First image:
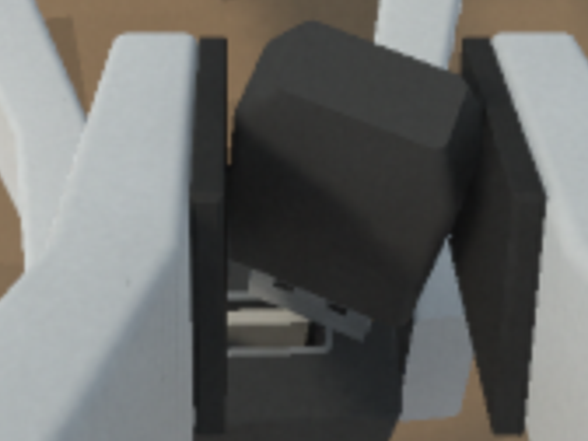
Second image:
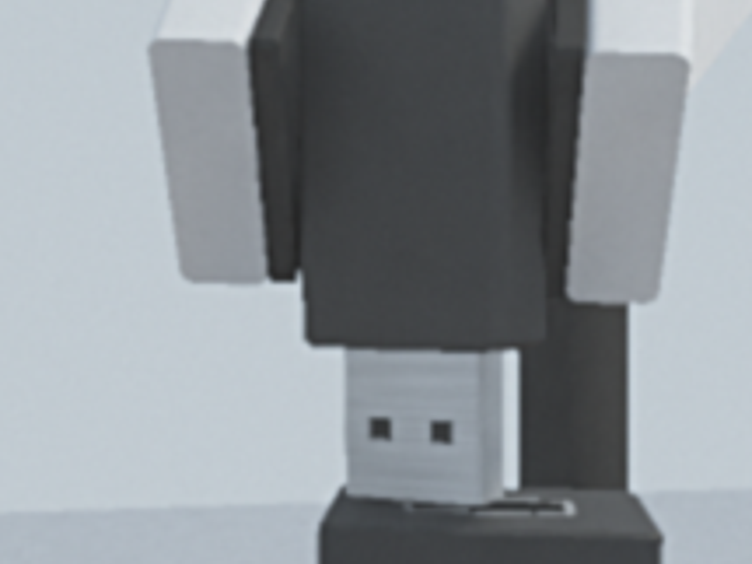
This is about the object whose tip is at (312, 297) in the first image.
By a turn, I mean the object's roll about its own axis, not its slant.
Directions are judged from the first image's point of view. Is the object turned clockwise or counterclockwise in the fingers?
clockwise

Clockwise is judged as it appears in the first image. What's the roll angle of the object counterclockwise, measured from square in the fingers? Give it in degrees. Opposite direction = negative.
-22

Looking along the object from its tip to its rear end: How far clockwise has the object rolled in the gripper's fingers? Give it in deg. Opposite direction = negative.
-22
